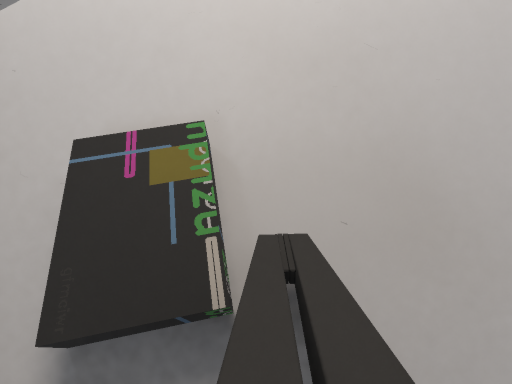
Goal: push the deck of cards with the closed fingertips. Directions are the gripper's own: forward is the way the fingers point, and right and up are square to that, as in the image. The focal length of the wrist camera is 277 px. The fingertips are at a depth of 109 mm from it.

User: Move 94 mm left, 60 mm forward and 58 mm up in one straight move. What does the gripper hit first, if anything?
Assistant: The deck of cards

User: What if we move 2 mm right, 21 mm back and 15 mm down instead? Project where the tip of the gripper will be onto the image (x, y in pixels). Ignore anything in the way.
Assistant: [292, 308]
